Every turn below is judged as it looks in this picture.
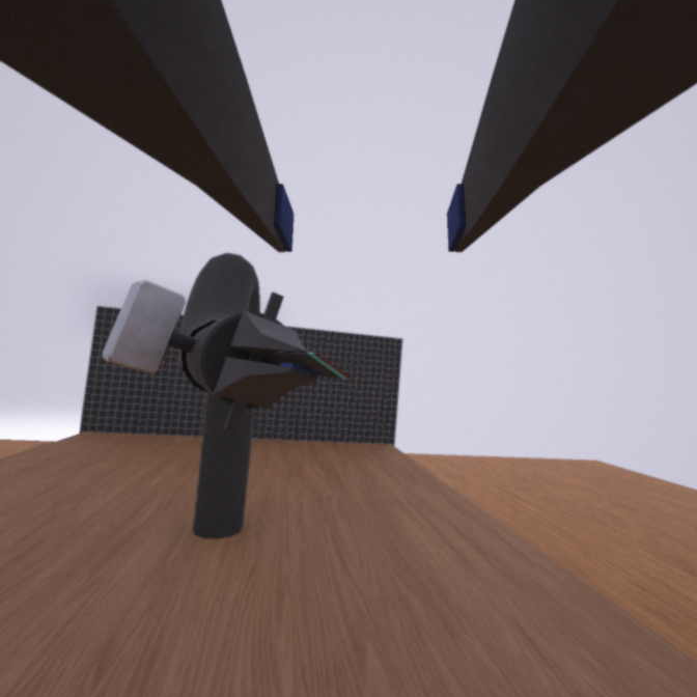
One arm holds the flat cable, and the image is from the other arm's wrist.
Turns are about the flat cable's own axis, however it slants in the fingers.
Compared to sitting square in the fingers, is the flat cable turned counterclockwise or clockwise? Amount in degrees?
clockwise, 16°

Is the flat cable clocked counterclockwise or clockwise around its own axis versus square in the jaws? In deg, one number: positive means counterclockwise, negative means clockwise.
-16
